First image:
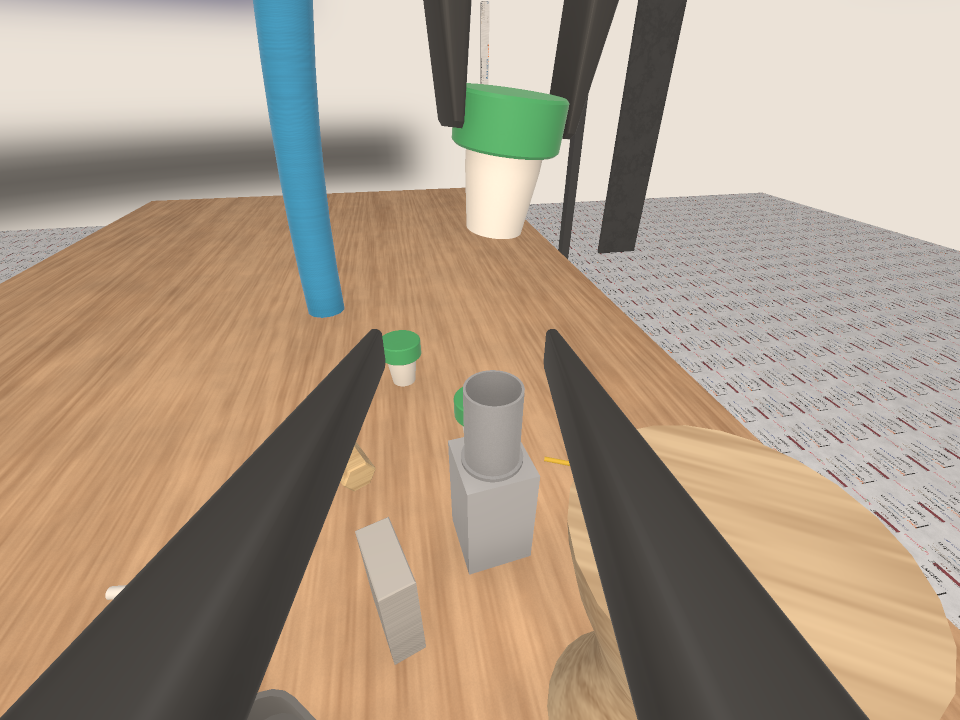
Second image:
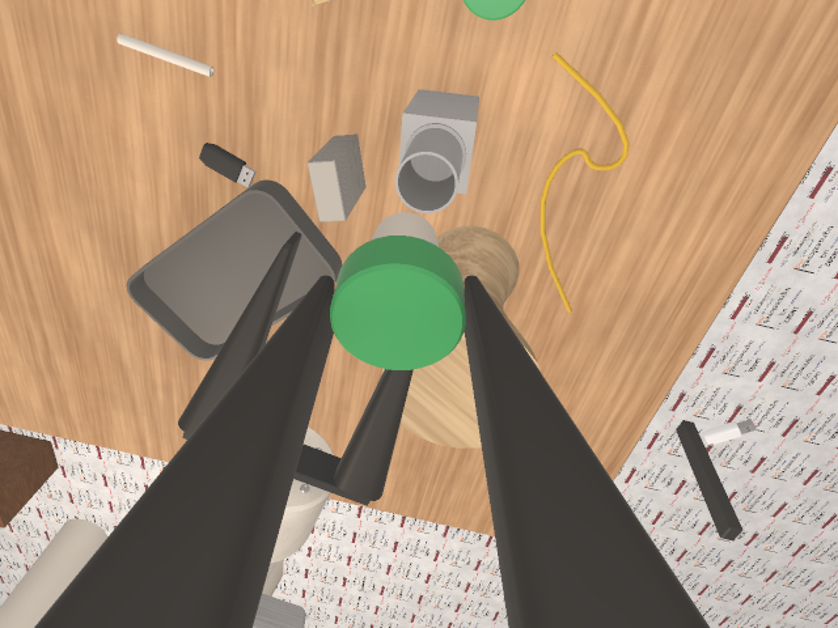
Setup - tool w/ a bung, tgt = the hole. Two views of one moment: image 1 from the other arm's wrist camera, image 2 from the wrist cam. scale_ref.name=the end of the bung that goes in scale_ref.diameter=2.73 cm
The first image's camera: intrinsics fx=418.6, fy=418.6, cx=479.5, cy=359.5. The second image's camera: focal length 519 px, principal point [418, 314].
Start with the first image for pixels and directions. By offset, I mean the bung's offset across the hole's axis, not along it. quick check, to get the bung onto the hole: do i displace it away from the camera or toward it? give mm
toward the camera, 4.8 mm
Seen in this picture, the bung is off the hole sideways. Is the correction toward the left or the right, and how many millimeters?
Toward the right, 1.5 mm
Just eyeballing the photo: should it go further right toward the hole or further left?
It should go further right.
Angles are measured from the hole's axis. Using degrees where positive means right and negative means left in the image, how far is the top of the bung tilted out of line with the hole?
7°
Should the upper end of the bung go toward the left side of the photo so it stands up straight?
Yes
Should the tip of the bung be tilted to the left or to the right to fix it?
The tip should be tilted to the right.
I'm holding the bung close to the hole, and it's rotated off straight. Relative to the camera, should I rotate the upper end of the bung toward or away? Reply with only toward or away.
away
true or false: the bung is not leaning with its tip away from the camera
false
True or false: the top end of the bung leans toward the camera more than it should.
True
